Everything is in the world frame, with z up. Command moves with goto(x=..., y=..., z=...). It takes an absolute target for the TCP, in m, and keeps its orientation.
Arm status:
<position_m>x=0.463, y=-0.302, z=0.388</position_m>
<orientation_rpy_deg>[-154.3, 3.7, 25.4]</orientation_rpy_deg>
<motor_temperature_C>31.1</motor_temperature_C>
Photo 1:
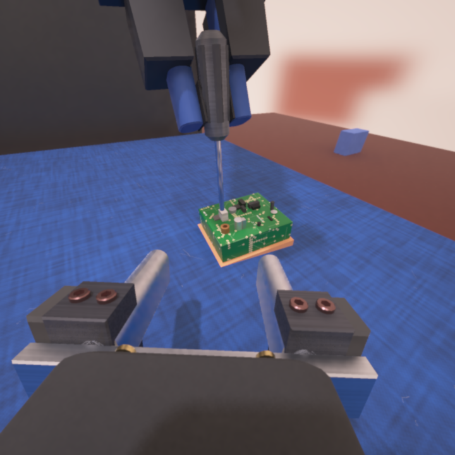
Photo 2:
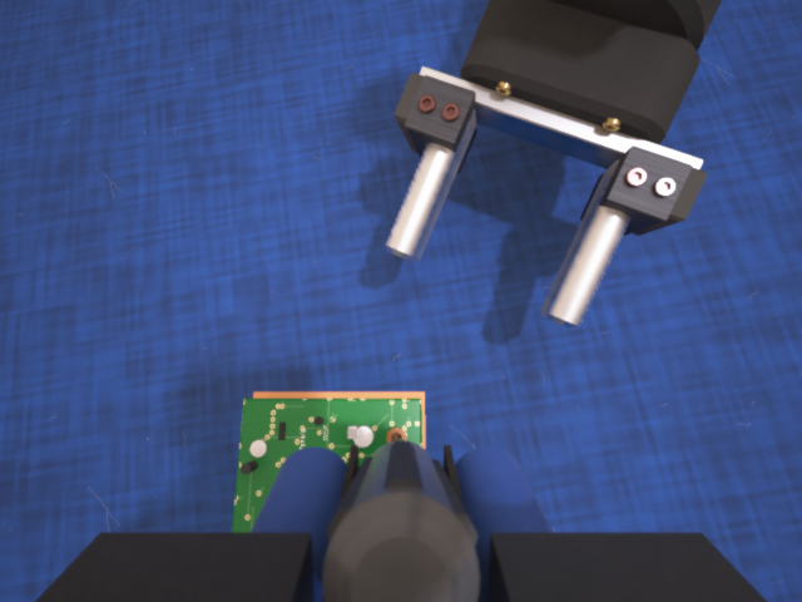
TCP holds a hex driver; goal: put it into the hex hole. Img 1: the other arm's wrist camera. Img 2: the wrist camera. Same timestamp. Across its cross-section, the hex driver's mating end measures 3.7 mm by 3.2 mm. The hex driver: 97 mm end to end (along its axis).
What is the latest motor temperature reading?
31.1 C
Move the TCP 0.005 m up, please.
goto(x=0.463, y=-0.302, z=0.393)
